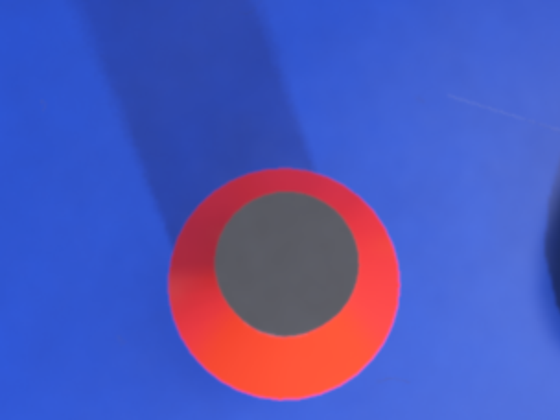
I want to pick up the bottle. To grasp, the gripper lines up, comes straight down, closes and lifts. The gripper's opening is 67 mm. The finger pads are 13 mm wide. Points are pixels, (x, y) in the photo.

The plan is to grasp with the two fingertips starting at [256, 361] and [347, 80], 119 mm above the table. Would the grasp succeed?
Yes
